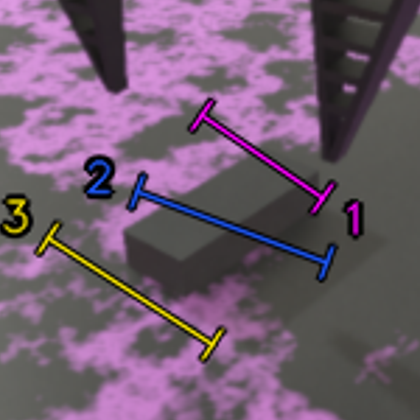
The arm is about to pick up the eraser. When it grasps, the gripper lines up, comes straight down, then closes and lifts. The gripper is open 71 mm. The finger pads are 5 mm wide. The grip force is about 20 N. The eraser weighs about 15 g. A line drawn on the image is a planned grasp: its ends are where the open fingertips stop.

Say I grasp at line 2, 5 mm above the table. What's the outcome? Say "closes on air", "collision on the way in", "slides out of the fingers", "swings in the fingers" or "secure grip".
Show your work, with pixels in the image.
Open fingertips: (137, 191) and (326, 262)
Way in: clear.
The fingers overlap it by 8 mm from their tips.
Width at the pads: 24 mm
Once gripped, the pads press on it about 5° from head-on.
Weight: about 15 g
Center of mass: (227, 216), 2 mm horizontally from the middle of where it's gripped
The pads can hold that.
Answer: secure grip
